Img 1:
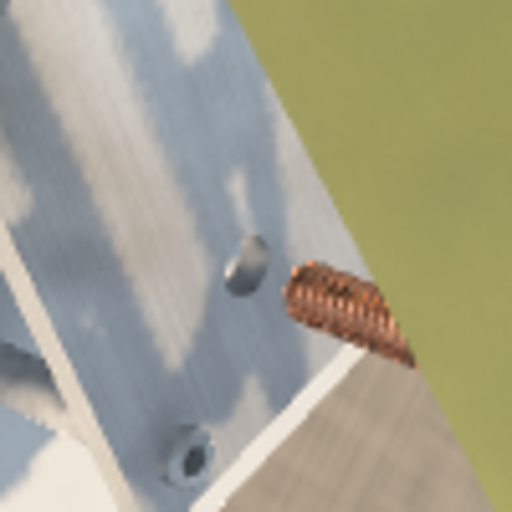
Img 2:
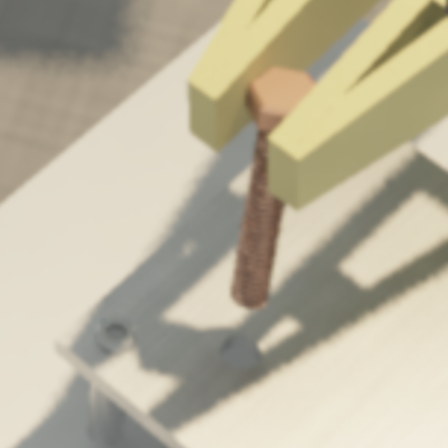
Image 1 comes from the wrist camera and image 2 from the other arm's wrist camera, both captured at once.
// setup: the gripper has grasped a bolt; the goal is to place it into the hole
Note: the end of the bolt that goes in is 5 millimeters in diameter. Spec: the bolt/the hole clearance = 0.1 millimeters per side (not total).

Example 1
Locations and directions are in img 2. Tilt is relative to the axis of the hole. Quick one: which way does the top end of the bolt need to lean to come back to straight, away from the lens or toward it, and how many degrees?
Toward the lens, 8°
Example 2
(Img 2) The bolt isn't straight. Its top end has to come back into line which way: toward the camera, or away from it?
toward
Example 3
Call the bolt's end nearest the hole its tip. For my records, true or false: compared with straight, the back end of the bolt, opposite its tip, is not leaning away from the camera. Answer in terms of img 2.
False
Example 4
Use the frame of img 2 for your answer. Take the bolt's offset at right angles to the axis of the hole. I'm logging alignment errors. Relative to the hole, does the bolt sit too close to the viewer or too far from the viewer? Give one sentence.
It sits too far from the viewer.
